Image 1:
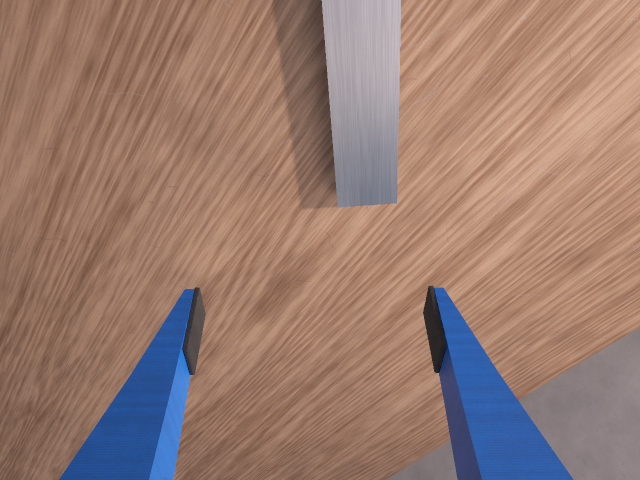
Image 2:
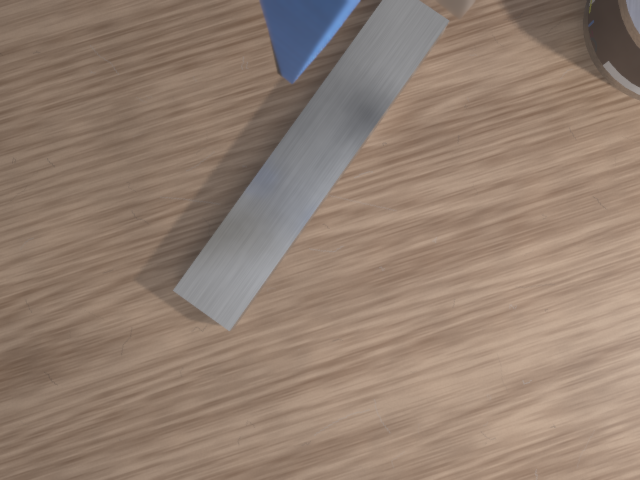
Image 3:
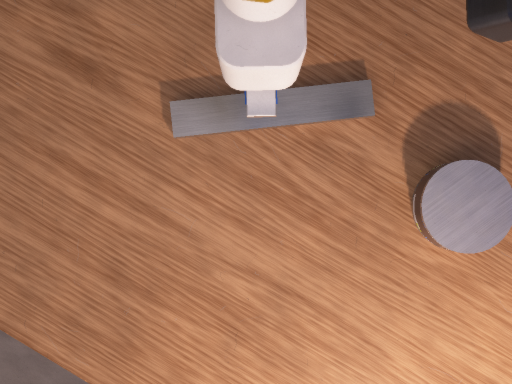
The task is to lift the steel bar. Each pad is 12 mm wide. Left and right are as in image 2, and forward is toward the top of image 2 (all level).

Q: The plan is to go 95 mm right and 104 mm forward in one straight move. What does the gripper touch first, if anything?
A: Nothing
